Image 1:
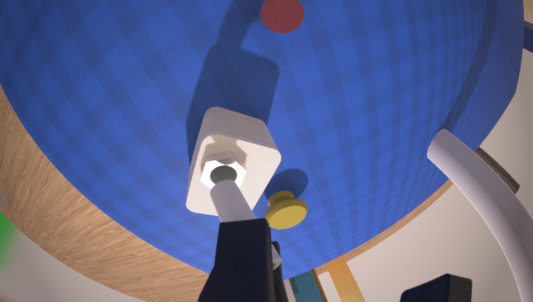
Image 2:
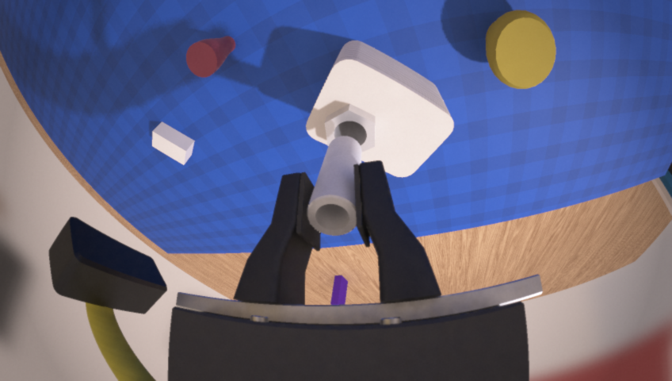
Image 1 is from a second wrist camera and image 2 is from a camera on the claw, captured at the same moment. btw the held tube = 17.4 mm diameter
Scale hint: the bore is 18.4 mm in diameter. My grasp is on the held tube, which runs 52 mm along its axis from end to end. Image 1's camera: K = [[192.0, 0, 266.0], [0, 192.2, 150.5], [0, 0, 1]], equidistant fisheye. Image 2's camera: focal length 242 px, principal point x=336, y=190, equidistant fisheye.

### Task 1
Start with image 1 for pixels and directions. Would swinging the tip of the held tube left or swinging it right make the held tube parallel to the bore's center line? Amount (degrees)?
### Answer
Right, 14°
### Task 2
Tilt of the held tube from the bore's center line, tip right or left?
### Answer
Left
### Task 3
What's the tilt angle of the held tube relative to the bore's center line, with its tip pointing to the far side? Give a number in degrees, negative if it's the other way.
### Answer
0
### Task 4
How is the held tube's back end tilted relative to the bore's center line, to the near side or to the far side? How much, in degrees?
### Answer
0°
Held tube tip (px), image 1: x=224, y=191
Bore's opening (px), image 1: x=223, y=176
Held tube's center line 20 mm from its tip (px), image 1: x=236, y=216
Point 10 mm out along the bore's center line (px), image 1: x=224, y=187
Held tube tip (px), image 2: x=344, y=151
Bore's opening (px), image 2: x=350, y=134
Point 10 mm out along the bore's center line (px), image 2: x=348, y=145
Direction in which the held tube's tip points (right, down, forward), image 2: [0.11, -0.55, 0.83]
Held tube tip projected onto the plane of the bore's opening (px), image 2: x=347, y=135
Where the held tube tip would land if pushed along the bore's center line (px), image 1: x=222, y=174
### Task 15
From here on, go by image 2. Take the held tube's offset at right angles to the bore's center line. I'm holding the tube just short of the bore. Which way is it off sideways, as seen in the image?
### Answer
Left.
